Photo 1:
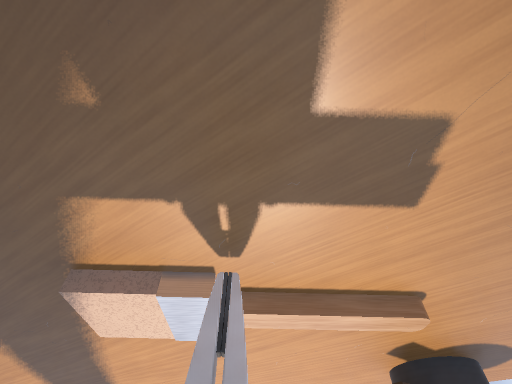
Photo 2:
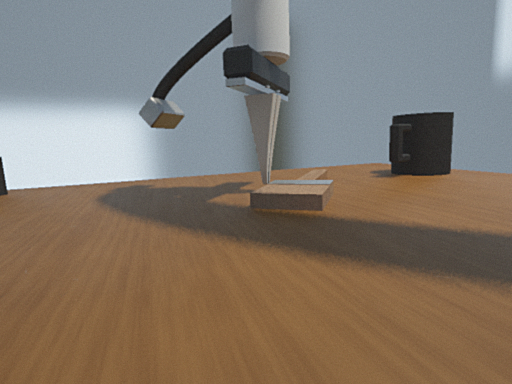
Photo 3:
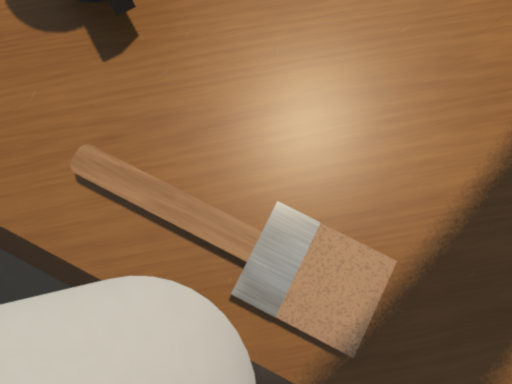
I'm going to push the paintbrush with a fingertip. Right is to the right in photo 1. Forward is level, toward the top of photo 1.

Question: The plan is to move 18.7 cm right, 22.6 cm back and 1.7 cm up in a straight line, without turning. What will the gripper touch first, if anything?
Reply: The paintbrush
